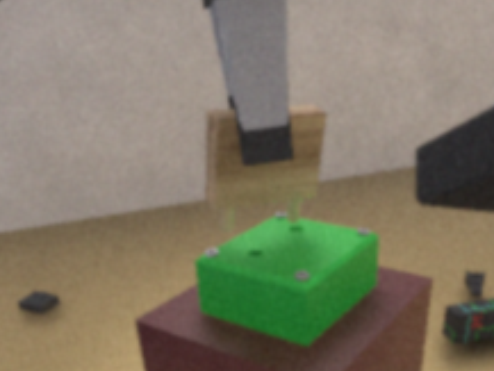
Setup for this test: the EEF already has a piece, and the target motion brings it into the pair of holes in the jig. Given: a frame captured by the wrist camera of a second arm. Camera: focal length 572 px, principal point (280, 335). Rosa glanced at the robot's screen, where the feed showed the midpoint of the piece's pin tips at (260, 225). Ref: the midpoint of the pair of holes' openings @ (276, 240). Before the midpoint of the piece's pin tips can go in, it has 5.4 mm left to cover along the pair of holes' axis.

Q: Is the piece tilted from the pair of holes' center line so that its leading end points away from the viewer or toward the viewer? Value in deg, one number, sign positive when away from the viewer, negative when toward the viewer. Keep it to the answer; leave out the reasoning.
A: 6
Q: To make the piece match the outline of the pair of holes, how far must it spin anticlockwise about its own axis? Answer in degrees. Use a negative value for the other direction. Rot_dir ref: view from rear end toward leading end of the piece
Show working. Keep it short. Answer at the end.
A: Across its leading end, its midline runs from (219, 231) to (297, 219)
Matched to the pair of holes, that would run from (233, 240) to (283, 211)
So it's rolled about 30° clockwise
So: 30
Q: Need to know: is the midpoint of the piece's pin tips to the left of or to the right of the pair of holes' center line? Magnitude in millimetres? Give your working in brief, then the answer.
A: Leading end at (260, 225), pair of holes at (276, 240)
Gap along the axis ≈ 5.4 mm
Pushed straight in, it lands at (260, 236)
Its miss has a component of 15.5 px to the left
Scale that way ≈ 2.22 px/mm
Offset = 15.5 / 2.22 = 7.0 mm
So: 7.0 mm left
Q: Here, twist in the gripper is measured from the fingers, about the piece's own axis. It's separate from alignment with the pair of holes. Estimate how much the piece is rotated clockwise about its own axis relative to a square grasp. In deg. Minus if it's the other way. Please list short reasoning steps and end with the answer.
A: Across its leading end, its midline runs from (219, 231) to (297, 219)
Square in the fingers, that would run from (216, 224) to (302, 225)
So it's rolled about 18° anticlockwise
So: -18
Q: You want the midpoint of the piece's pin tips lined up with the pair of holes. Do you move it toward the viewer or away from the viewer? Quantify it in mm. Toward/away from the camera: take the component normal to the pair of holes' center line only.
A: Hard to tell from this view: somewhere between 15.0 mm toward and 3.0 mm toward. I'd look again from closer, or from another side.
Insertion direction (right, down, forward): [0.03, 0.85, 0.52]
